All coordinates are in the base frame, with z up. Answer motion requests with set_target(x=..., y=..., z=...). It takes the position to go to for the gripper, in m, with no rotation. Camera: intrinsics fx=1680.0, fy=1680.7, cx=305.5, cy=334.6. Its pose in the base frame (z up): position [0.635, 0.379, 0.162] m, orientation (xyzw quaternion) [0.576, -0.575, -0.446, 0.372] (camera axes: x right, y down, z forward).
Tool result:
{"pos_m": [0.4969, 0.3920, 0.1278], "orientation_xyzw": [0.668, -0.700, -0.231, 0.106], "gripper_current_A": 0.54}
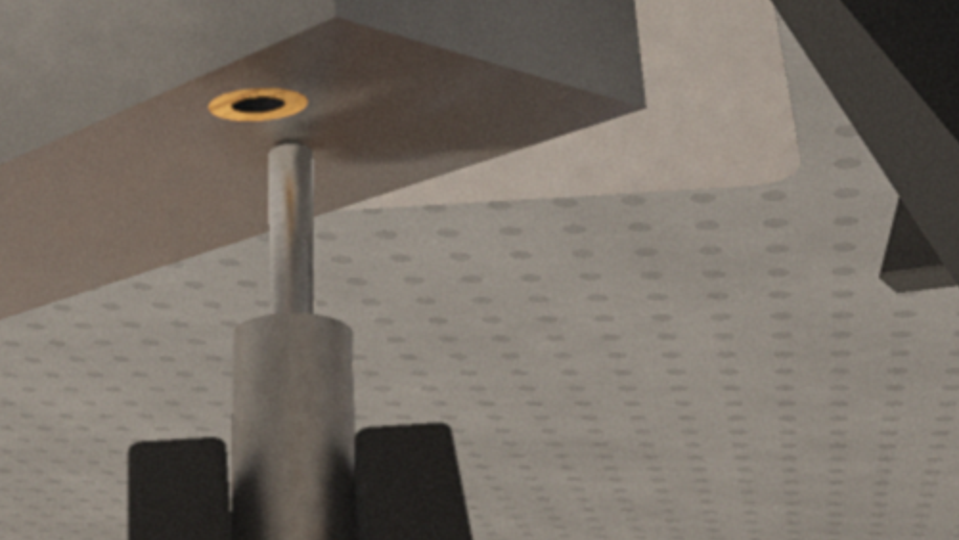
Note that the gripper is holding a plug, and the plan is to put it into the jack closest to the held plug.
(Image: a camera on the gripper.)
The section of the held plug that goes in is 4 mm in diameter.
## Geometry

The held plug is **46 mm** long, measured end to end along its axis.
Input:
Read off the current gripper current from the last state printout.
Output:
0.54 A
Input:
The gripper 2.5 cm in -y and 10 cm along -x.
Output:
set_target(x=0.3969, y=0.3670, z=0.1278)
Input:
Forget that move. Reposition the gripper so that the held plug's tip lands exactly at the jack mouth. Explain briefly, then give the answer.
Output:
Now at [0.4969, 0.3920, 0.1278]
Move by [0.0119, 0.0018, 0.0018]
x: 0.4969 + 0.0119 = 0.5088
y: 0.3920 + 0.0018 = 0.3938
z: 0.1278 + 0.0018 = 0.1296
=> set_target(x=0.5088, y=0.3938, z=0.1296)
